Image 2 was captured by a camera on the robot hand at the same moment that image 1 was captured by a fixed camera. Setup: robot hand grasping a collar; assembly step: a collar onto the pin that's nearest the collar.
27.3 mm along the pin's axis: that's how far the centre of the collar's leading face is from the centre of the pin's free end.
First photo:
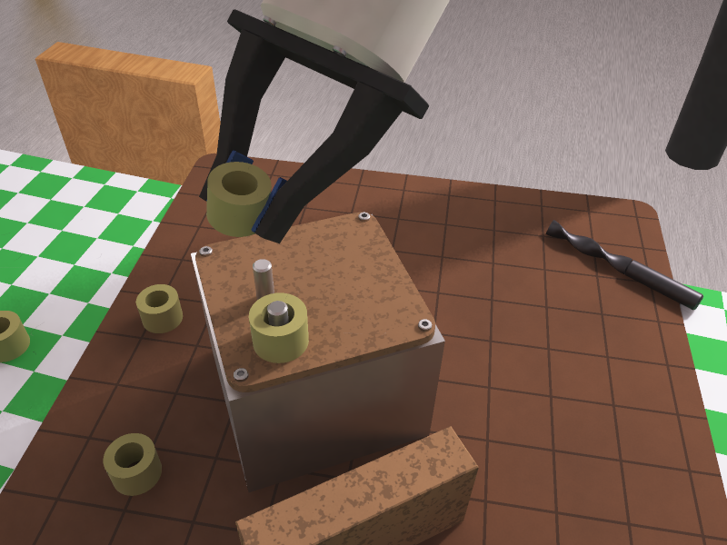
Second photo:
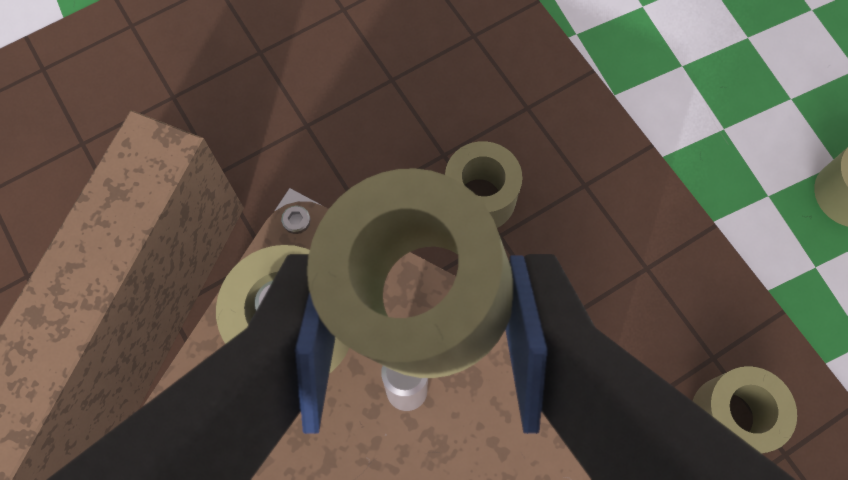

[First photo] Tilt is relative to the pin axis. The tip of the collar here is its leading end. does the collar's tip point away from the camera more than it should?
yes

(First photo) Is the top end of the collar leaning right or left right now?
Right

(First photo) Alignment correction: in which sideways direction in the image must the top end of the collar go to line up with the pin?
Left

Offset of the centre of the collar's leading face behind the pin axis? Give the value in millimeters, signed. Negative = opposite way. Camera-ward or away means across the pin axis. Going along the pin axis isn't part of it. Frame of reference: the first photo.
-0.4
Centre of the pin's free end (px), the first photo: (261, 264)
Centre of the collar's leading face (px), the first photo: (237, 215)
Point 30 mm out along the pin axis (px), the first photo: (254, 206)
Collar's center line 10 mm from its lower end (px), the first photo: (238, 196)
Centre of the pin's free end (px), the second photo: (404, 371)
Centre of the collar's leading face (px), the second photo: (429, 292)
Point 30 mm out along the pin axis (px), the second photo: (400, 331)
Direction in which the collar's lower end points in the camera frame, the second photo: [0.19, 0.26, 0.94]
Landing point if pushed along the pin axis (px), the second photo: (428, 336)
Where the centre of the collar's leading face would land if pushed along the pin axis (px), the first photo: (244, 267)
